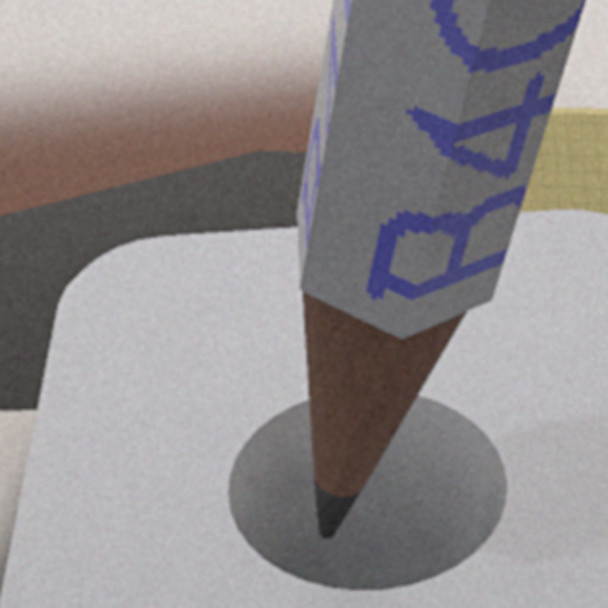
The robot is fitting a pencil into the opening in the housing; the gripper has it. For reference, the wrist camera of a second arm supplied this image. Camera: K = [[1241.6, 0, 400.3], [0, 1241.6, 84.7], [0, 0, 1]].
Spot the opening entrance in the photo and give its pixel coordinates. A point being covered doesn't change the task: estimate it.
(367, 479)

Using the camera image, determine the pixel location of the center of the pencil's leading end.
(326, 531)

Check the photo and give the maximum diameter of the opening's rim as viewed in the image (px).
279 px

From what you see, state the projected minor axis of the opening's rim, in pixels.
200 px

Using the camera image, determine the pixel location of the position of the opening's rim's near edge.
(372, 590)

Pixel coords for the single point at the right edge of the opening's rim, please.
(506, 474)

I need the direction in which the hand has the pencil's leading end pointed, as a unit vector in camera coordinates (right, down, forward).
[-0.17, 0.79, 0.59]

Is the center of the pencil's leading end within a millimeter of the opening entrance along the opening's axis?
yes

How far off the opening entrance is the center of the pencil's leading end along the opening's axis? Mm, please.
0.2 mm

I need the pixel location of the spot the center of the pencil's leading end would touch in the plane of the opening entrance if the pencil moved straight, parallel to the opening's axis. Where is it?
(326, 534)

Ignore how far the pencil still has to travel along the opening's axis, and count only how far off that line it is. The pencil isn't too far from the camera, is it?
No, it isn't.

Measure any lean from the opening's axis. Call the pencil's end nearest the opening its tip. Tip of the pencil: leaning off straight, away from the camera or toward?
Away

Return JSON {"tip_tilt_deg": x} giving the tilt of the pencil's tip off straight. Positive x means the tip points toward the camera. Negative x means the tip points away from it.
{"tip_tilt_deg": -12}
